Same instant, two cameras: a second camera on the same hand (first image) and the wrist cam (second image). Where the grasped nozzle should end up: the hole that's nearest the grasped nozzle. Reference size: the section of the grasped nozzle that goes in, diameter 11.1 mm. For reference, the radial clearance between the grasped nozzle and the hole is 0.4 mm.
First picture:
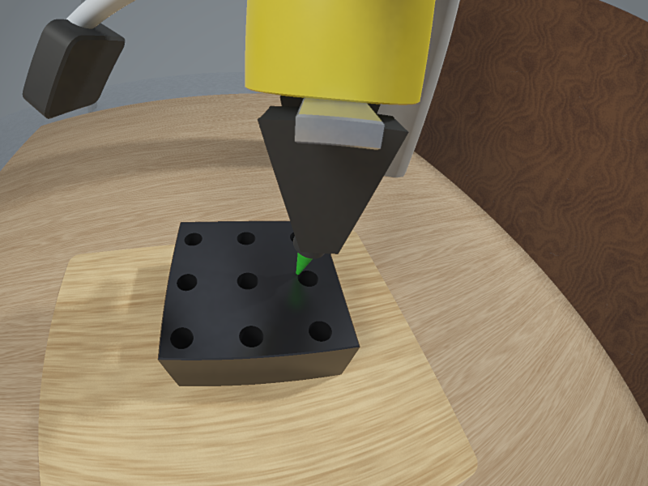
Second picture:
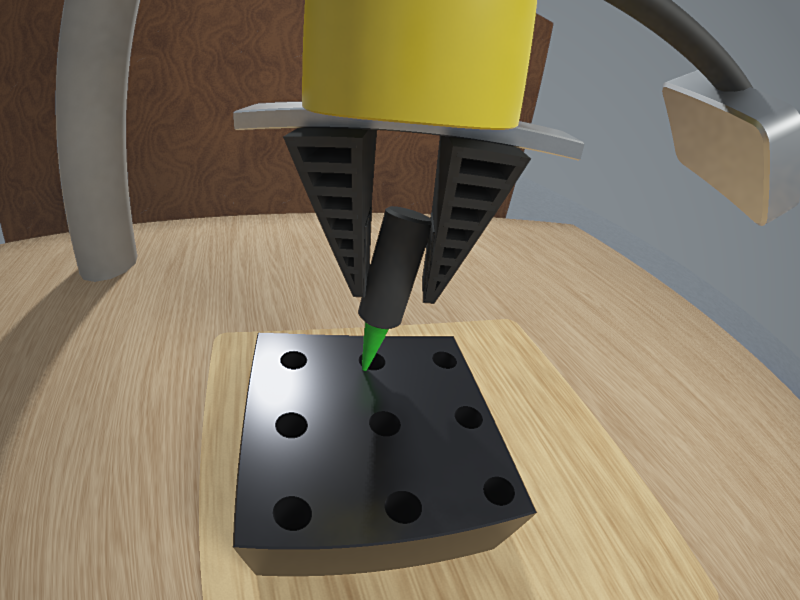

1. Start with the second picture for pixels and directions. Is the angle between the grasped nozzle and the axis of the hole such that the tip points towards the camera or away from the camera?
towards
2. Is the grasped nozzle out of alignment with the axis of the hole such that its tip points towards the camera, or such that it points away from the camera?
towards
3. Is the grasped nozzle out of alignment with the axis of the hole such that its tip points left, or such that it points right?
left
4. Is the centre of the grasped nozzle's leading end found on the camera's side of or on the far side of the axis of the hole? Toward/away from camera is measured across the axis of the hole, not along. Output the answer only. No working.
camera's side
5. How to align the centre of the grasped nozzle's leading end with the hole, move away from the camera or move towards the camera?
away
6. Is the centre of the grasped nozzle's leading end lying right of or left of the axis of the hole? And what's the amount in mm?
3 mm left
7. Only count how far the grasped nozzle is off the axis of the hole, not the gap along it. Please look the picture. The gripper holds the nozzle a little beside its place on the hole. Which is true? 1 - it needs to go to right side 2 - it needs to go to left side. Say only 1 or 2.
1
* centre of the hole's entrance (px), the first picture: [308, 278]
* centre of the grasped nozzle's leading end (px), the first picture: [298, 273]
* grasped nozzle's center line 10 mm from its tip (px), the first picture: [302, 263]
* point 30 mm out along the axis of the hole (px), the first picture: [316, 239]
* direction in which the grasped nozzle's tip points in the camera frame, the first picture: [-0.29, 0.62, 0.72]
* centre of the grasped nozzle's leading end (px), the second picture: [364, 368]
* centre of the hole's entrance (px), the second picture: [372, 360]
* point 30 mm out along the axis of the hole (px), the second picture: [381, 303]
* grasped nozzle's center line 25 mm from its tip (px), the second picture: [379, 318]
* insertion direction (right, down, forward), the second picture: [-0.17, 0.84, 0.52]
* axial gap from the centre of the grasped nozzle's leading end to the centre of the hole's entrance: 0 mm
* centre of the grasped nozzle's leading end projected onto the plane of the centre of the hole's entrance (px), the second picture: [364, 369]
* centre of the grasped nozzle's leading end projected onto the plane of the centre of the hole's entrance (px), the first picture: [297, 273]
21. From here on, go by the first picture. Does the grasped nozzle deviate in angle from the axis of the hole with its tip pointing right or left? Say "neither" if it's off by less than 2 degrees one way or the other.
left
